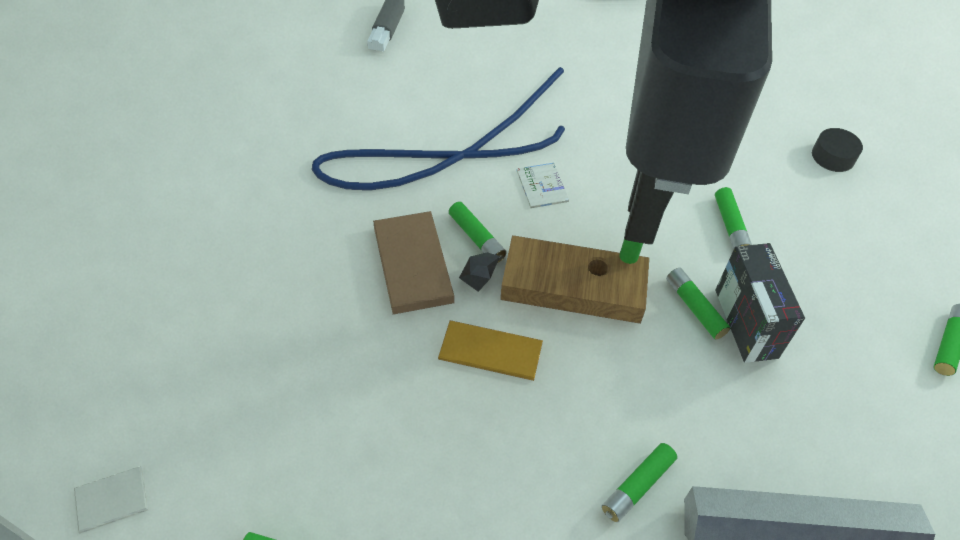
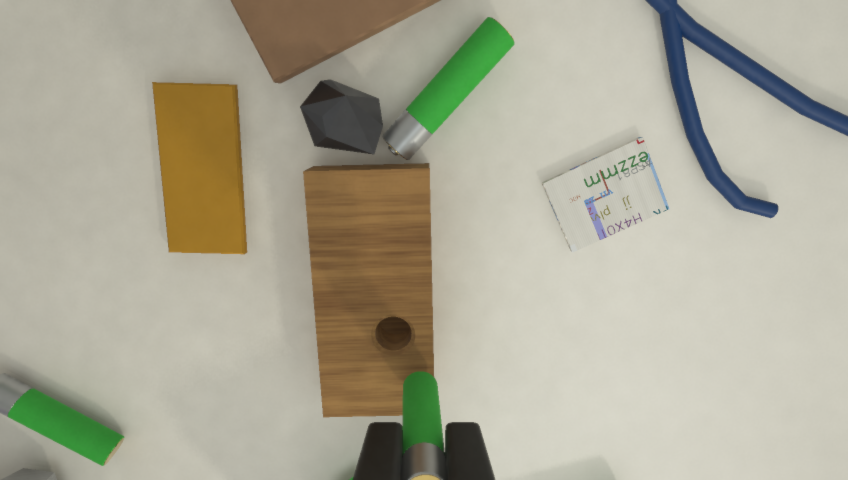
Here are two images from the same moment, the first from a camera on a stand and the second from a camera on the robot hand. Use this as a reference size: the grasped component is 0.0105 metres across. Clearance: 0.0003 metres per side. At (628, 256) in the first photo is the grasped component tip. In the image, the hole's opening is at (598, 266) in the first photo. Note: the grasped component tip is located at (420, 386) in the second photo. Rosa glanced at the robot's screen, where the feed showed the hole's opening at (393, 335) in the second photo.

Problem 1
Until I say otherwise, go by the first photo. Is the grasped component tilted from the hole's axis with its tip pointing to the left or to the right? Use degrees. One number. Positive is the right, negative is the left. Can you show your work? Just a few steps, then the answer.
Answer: Tip at (628, 256)
10 mm back along its center line: (632, 245)
If it were straight, that would be at (632, 245)
The difference has a component of 0.3 px to the right
At about 1.89 px/mm, that's 0.3 / 1.89 = 0.2 mm
Its back end leans asin(0.2 / 10) = 1° that way, so its tip points to the left
Answer: -1
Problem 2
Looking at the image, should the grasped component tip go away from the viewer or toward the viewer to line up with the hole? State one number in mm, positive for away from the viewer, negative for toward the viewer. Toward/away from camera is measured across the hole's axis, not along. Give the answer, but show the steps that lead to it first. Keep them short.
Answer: The first photo: tip at (628, 256), hole at (598, 266)
The second photo: tip at (420, 386), hole at (393, 335)
Let g be the gap along the axis, d the offset away from the first photo's camera, and s the offset to the right in the first photo
s ≈ 14.4 mm
In the first photo it looks 9.0 mm out along the axis: 0.62 g + 0.78 d - 0.02 s = 9.0
In the second photo it looks 10.2 mm across the axis (right is positive): 1.0 d + 0.04 s = 10.2
Solving: g = 2.9 mm, d = 9.6 mm
Answer: -9.6
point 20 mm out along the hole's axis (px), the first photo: (604, 243)
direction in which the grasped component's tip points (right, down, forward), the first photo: [-0.06, 0.62, 0.78]
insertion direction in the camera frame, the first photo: [-0.03, 0.60, 0.80]
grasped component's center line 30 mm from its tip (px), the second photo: (423, 451)
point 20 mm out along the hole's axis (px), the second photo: (388, 367)
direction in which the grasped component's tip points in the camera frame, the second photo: [-0.03, -0.26, 0.96]
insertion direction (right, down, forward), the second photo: [0.00, -0.25, 0.97]
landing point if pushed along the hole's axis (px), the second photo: (420, 381)
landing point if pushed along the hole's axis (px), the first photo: (627, 260)
